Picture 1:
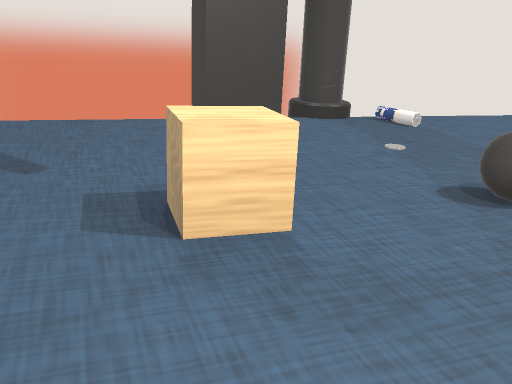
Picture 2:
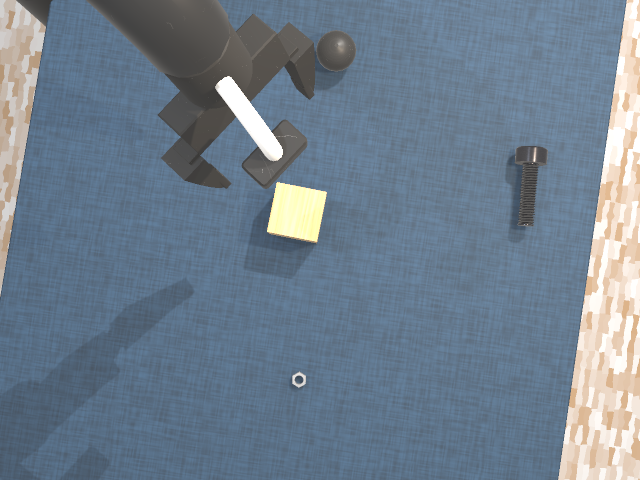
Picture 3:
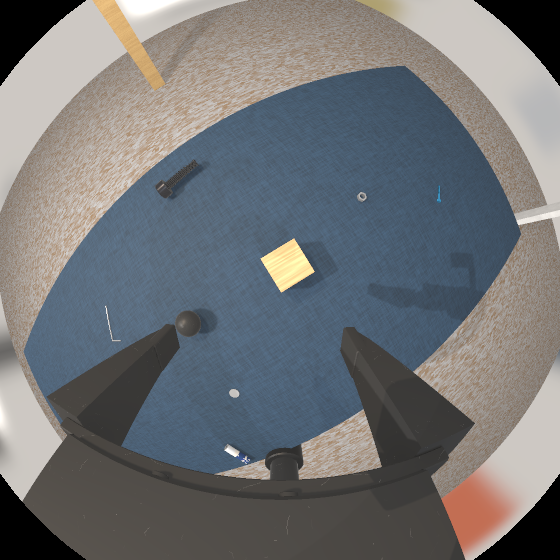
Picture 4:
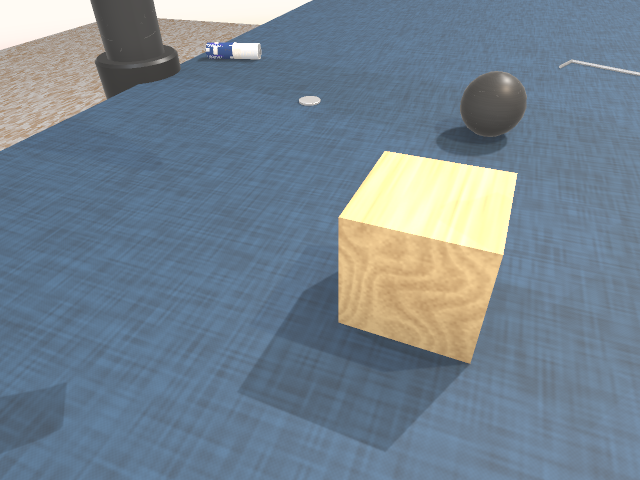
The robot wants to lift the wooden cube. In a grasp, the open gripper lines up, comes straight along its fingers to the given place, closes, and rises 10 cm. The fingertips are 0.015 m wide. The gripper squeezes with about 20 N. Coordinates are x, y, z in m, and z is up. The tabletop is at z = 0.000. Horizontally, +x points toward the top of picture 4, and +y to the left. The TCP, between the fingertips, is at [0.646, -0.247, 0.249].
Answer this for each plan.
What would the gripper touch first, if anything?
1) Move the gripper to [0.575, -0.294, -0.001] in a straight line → The wooden cube
